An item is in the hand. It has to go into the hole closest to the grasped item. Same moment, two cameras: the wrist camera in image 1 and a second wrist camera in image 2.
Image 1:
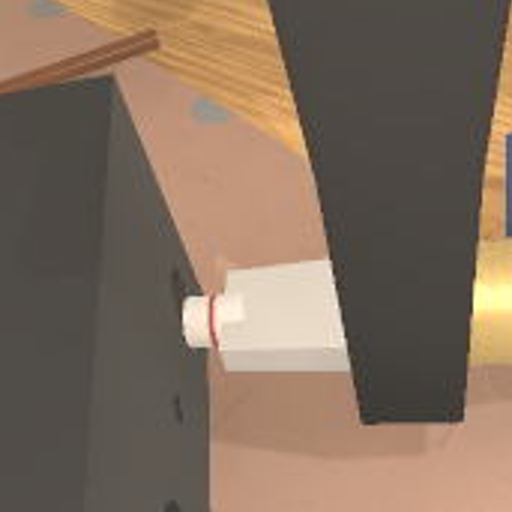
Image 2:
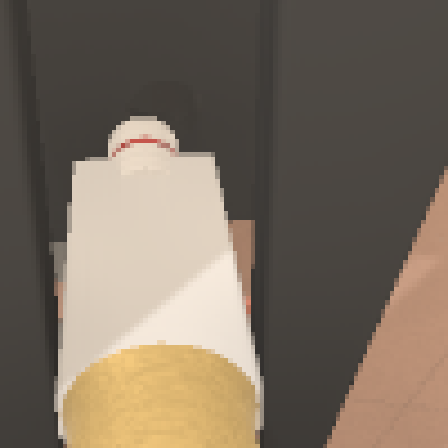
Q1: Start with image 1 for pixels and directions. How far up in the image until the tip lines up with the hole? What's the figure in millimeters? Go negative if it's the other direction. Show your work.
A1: Tip at x=189, y=322, hole at x=179, y=294
Gap along the axis ≈ 0.5 mm
Pushed straight in, it lands at x=185, y=323
Its miss has a component of 29.1 px down in the image
Scale that way ≈ 7.33 px/mm
Offset = 29.1 / 7.33 = 4.0 mm
Answer: 4.0
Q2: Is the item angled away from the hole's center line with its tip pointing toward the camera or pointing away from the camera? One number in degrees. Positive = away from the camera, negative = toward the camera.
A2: 2
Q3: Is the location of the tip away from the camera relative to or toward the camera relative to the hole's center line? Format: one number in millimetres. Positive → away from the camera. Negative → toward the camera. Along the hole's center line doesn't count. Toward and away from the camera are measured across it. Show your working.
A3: Image 1: tip at x=189, y=322, hole at x=179, y=294
Image 2: tip at x=142, y=143, hole at x=163, y=111
Let g be the gap along the axis, d the offset away from image 1's camera, and s the offset downward in image 1
s ≈ 4.0 mm
In image 1 it looks 0.6 mm out along the axis: 0.98 g + 0.21 d = 0.6
In image 2 it looks 2.5 mm out along the axis: 0.59 g + 0.68 d + 0.43 s = 2.5
Solving: g = 0.5 mm, d = 0.8 mm
Answer: 0.8
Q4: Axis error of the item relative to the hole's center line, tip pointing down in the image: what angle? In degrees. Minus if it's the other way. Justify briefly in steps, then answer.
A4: Tip at x=189, y=322
30 mm back along its center line: x=407, y=308
If it were straight, that would be at x=404, y=285
The difference has a component of 23.6 px down in the image
At about 7.33 px/mm, that's 23.6 / 7.33 = 3.2 mm
Its rear end leans asin(3.2 / 30) = 6° that way, so its tip points up in the image
Answer: -6
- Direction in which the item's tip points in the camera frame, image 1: [-1.00, 0.06, 0.04]
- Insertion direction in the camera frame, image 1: [-0.99, 0.17, 0.02]
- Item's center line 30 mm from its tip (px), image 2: x=156, y=354
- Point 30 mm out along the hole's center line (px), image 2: x=214, y=306
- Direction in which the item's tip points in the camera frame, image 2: [-0.05, -0.74, 0.67]
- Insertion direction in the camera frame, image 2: [-0.15, -0.70, 0.70]
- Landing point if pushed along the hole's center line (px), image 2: x=141, y=140
